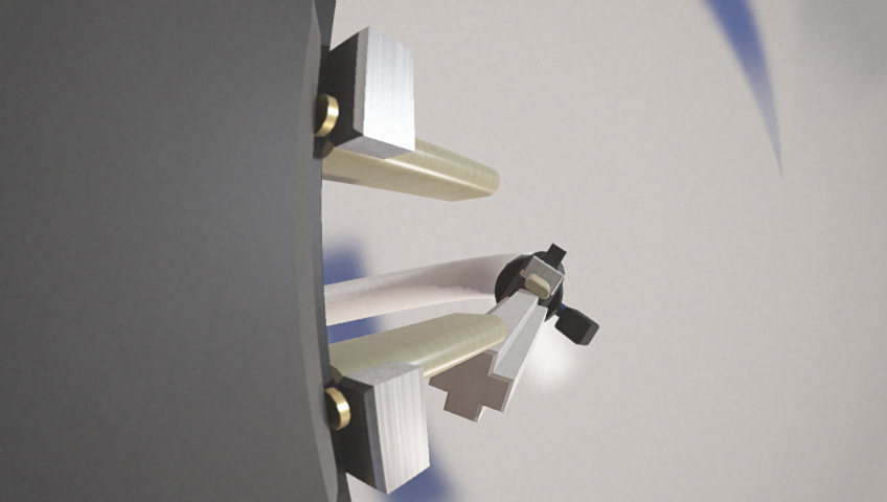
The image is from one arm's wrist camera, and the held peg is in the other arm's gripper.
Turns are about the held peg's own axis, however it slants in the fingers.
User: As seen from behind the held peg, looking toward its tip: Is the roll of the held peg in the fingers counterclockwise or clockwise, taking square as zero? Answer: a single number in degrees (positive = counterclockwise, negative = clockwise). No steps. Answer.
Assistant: -19
